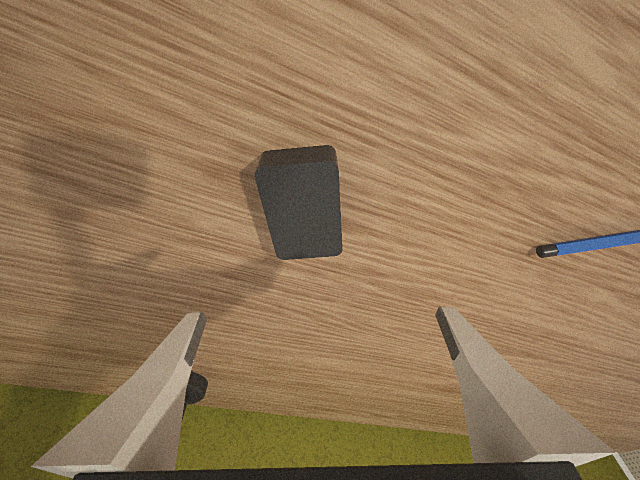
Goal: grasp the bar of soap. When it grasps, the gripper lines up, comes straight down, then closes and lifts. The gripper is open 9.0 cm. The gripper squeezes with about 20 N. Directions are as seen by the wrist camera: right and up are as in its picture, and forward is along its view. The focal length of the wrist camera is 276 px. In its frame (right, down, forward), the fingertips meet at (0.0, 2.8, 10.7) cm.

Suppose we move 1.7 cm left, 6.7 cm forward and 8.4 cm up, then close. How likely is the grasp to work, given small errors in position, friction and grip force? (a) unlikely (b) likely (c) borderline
c
